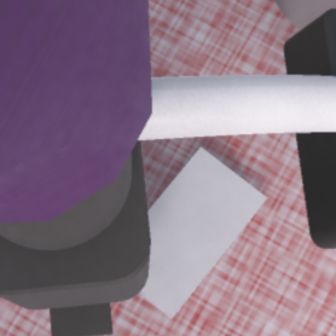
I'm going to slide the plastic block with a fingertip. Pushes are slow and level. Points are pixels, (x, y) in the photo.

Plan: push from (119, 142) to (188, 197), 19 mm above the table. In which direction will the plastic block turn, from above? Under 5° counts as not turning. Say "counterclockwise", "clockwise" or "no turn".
clockwise

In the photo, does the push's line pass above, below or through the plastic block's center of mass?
Above it

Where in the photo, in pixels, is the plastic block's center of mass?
(185, 234)

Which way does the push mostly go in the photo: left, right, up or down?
right
